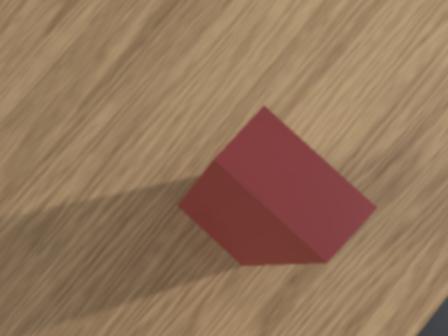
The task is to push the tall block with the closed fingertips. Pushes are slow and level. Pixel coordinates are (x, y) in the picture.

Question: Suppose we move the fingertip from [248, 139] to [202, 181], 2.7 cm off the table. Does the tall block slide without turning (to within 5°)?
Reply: No
